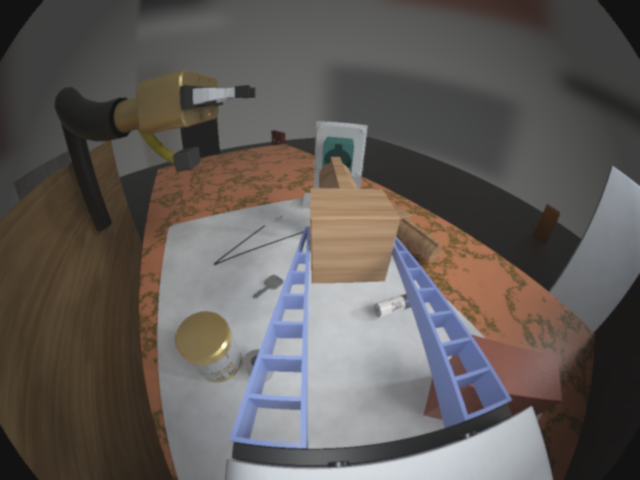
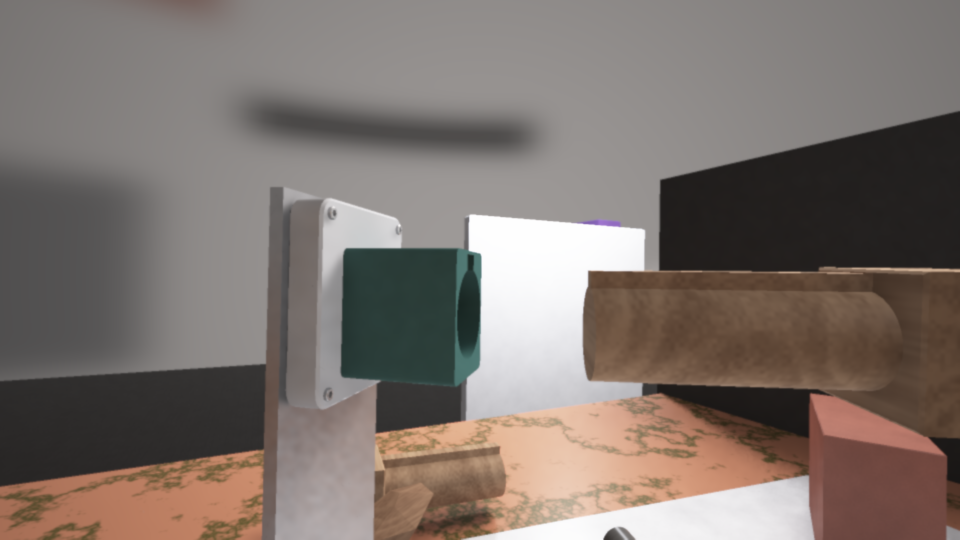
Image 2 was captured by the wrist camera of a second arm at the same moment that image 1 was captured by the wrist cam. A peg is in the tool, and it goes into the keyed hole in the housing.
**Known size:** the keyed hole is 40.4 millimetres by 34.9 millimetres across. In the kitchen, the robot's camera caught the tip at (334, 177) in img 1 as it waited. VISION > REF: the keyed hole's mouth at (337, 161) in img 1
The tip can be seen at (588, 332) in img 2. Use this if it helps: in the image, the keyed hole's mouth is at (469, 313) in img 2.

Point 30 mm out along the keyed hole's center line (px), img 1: (336, 168)
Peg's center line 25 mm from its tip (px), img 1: (336, 185)
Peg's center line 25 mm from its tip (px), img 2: (659, 334)
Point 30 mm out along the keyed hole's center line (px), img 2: (547, 316)
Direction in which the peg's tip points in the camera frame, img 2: [-1.00, -0.01, 0.10]
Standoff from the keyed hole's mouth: 44.8 mm
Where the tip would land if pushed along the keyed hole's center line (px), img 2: (469, 327)
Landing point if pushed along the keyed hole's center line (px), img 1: (336, 165)

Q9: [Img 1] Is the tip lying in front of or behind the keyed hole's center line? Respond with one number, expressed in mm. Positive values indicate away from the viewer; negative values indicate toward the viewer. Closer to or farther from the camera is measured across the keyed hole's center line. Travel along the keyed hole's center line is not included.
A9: 5.2

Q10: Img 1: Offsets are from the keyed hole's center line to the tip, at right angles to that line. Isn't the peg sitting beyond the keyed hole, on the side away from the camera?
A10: Yes

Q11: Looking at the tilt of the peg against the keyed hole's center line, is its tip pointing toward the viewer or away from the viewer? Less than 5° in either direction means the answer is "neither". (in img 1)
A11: neither

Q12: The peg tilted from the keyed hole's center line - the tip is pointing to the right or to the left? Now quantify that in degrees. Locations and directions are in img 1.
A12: 8° left

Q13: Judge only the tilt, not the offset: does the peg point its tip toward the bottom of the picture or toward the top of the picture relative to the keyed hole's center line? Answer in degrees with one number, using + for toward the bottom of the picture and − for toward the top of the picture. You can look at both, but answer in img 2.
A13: 1

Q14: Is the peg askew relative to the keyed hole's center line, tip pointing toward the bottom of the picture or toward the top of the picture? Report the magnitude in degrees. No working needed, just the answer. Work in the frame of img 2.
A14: 1° down
